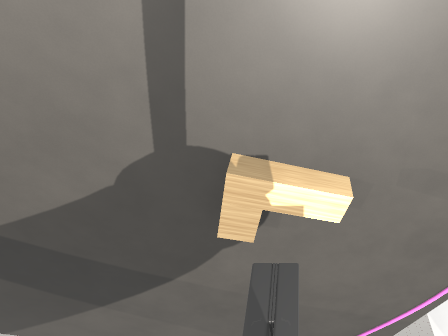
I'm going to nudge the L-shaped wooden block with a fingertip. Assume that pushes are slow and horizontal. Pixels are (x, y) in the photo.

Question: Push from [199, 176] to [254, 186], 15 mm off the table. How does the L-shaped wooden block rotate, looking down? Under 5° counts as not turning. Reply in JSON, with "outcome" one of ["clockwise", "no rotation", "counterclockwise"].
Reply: {"outcome": "clockwise"}

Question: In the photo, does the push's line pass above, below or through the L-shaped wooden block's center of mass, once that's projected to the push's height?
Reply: Above it

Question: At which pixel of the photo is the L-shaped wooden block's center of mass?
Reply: [272, 197]

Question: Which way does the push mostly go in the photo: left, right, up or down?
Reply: right
